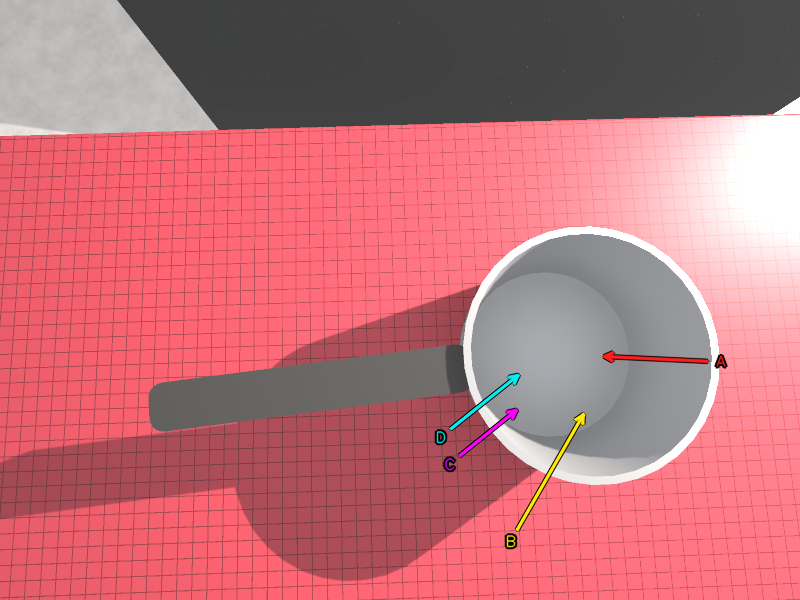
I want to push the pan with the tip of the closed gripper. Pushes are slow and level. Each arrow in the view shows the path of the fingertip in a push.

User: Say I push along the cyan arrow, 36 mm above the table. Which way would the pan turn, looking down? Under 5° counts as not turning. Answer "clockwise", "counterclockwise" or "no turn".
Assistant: no turn
